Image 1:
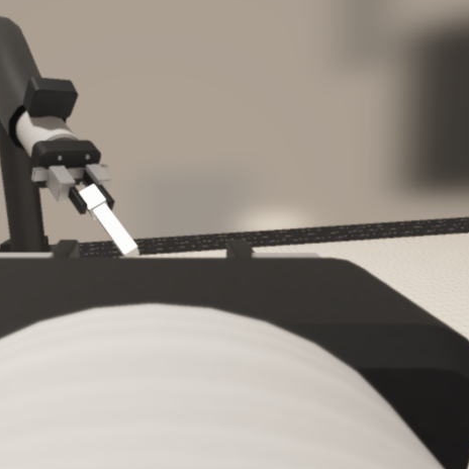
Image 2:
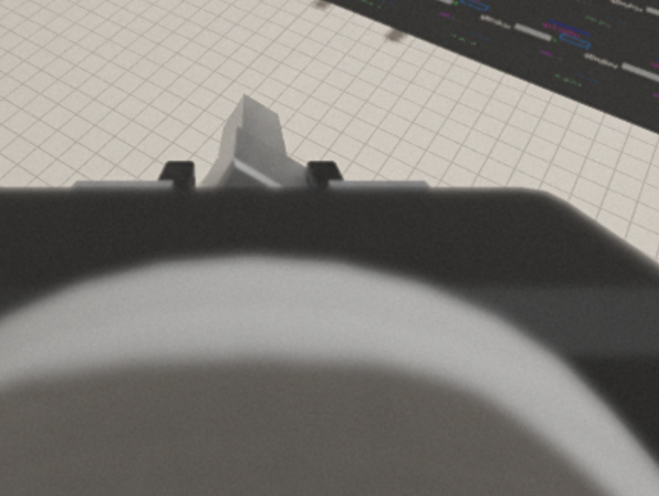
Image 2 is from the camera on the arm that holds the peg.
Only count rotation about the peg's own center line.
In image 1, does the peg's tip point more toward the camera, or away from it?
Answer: Toward

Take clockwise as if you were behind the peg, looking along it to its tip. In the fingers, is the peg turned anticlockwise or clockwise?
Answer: Clockwise

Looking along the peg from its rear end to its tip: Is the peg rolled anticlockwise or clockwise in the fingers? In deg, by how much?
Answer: Clockwise, 31°

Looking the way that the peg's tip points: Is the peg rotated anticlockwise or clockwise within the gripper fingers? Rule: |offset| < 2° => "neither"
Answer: Clockwise

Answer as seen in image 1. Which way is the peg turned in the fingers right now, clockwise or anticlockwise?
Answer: Anticlockwise
